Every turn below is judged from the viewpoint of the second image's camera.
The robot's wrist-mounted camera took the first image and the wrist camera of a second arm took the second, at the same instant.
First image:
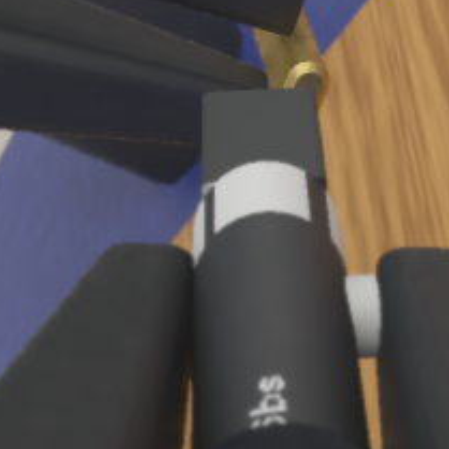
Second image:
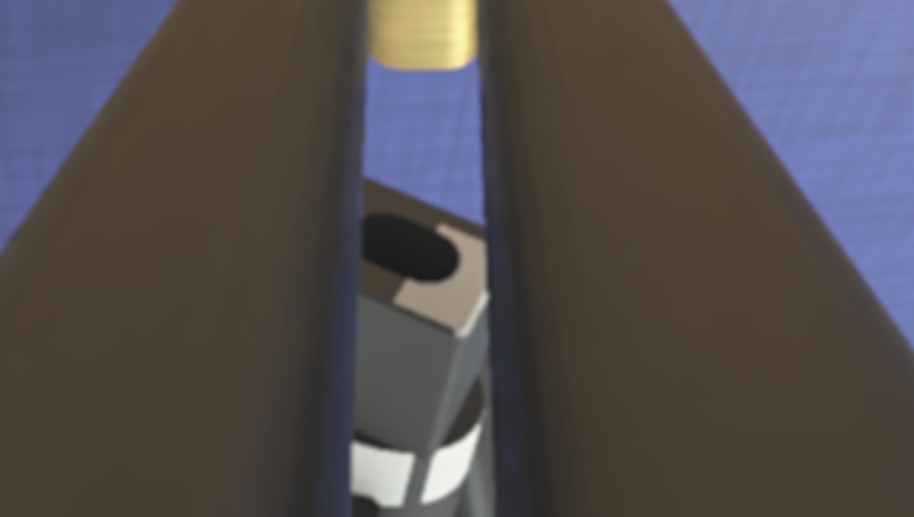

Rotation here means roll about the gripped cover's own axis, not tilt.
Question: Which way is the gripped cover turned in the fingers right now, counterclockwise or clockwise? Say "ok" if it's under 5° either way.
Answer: ok
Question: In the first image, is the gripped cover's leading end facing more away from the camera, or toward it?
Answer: Away
